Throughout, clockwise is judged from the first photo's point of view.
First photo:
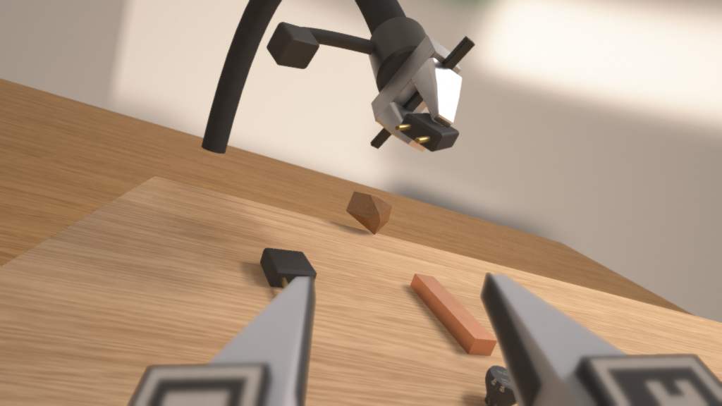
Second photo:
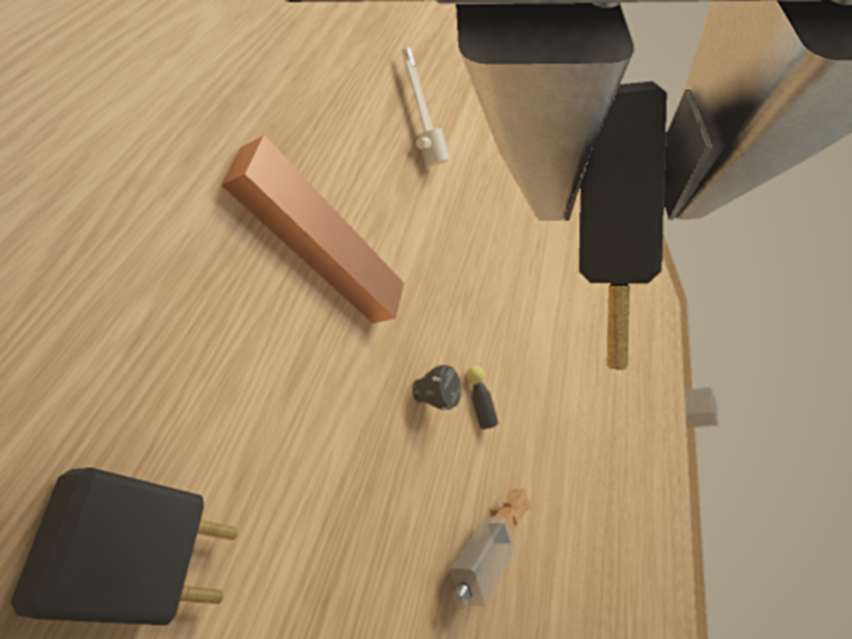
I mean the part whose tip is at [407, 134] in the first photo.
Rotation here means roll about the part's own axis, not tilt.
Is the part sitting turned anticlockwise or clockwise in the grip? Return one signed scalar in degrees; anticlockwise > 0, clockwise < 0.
19

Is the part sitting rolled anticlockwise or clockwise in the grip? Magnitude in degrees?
anticlockwise, 19°
